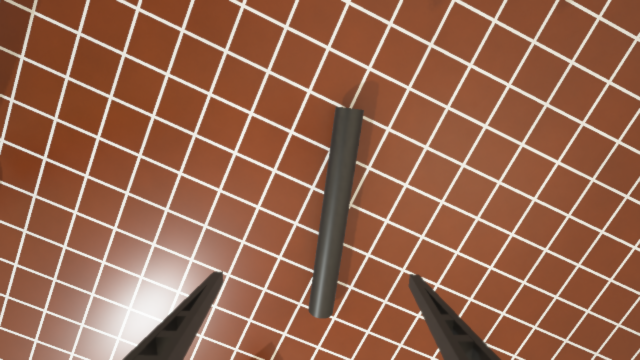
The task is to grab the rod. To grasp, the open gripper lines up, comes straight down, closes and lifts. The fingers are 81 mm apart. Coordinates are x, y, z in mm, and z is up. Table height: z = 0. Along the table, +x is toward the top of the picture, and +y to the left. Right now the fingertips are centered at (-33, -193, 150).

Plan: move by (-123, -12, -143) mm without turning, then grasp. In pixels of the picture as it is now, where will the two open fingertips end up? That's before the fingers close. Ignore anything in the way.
(288, 315) and (372, 316)

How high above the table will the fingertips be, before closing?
7 mm

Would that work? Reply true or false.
false

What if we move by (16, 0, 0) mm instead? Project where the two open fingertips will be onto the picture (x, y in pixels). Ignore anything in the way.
(220, 243) and (411, 246)

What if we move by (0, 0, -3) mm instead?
(225, 274) and (407, 276)

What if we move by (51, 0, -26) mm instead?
(232, 151) and (400, 154)

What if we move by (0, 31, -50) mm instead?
(196, 233) and (333, 235)

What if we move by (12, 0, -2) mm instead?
(222, 249) and (409, 252)

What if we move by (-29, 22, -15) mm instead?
(192, 314) and (353, 316)

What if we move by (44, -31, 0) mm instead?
(291, 178) and (491, 181)

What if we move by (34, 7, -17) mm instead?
(214, 191) and (389, 194)
